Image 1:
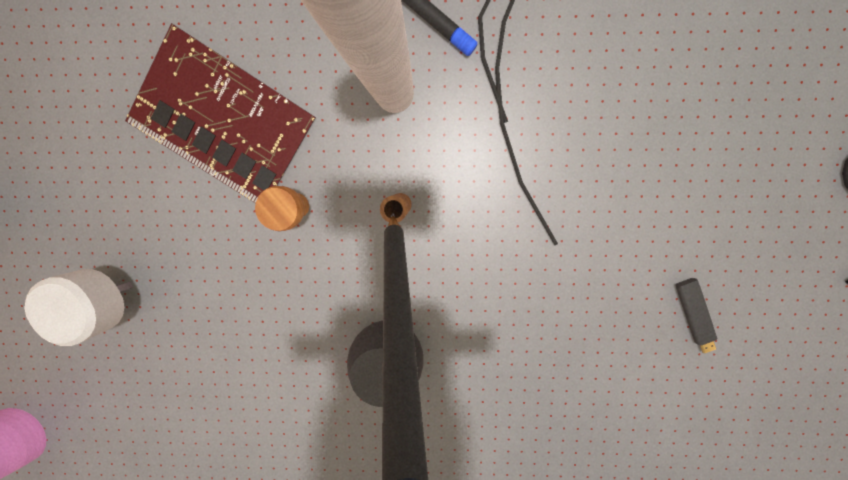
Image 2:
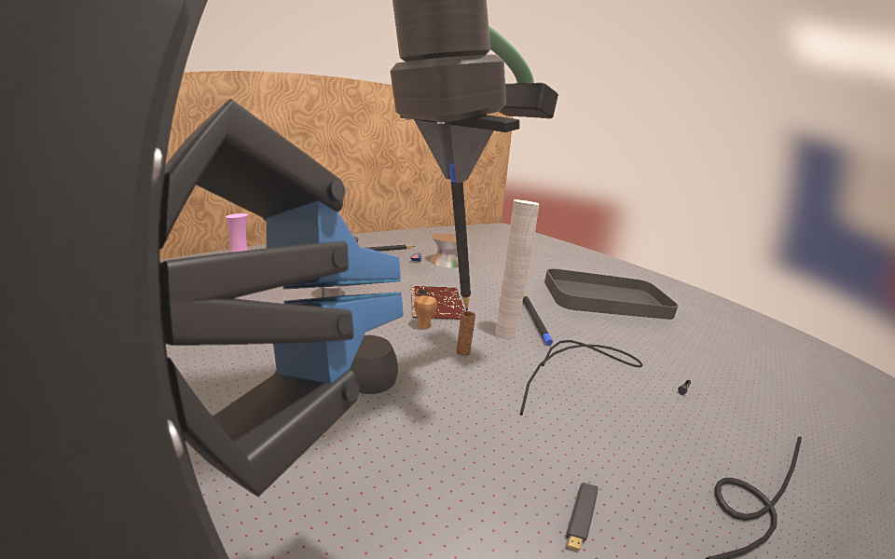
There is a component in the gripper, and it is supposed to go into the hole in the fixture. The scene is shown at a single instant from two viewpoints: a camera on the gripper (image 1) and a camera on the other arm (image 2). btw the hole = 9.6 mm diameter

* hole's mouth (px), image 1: (393, 209)
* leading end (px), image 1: (392, 214)
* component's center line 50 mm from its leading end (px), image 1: (395, 269)
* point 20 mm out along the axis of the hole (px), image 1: (388, 213)
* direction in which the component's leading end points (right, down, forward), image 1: [-0.08, -0.47, 0.88]
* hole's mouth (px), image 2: (468, 314)
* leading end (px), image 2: (467, 311)
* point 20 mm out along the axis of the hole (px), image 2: (470, 294)
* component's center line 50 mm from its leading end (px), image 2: (463, 267)
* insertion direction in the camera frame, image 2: [-0.09, 0.93, 0.35]
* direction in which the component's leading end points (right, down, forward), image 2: [0.09, 0.79, 0.61]
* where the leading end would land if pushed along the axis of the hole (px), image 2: (466, 314)
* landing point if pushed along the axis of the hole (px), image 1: (393, 213)
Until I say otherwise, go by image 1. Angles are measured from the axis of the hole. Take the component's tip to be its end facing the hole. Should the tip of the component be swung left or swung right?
It should be swung right.
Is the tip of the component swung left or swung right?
It's swung left.
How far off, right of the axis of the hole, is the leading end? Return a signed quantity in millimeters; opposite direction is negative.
0
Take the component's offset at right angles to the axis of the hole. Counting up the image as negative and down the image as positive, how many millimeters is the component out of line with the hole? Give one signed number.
+2 mm
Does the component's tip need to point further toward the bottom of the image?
Yes
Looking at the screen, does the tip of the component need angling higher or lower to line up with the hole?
Lower
